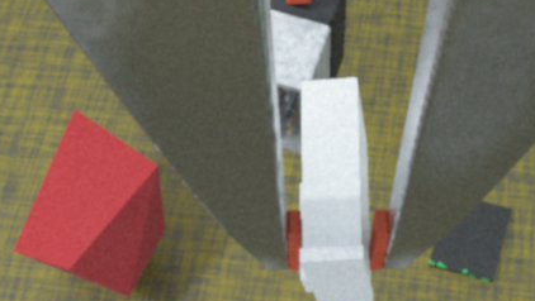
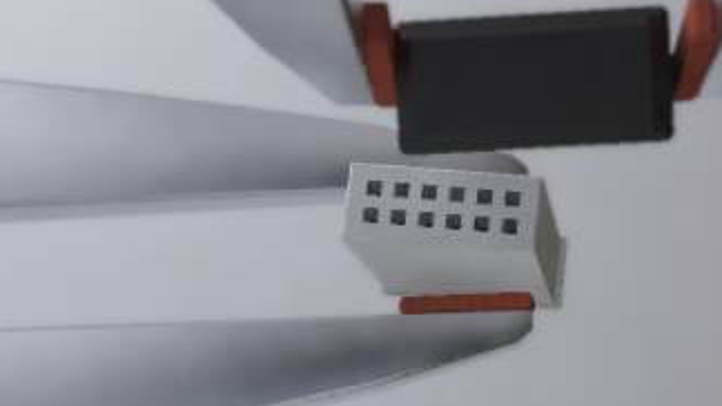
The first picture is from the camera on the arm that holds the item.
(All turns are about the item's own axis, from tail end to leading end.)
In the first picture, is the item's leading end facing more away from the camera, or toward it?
away
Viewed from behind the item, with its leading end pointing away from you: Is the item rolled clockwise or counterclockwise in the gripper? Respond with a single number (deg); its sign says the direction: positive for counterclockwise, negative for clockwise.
7
